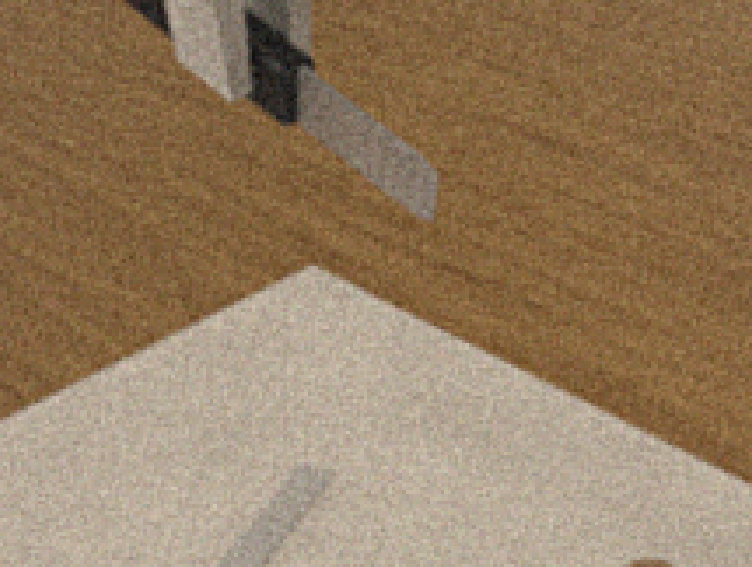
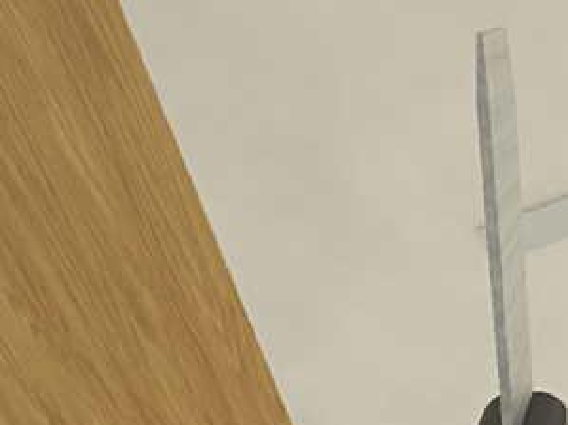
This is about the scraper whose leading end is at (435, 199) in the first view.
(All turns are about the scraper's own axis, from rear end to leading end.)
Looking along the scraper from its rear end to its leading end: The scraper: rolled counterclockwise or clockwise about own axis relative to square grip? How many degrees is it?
counterclockwise, 5 degrees

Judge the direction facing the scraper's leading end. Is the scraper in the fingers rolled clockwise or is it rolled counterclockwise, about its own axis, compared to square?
clockwise

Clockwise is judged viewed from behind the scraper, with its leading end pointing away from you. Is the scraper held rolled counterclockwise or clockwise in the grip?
counterclockwise

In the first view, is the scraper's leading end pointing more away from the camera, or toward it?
toward
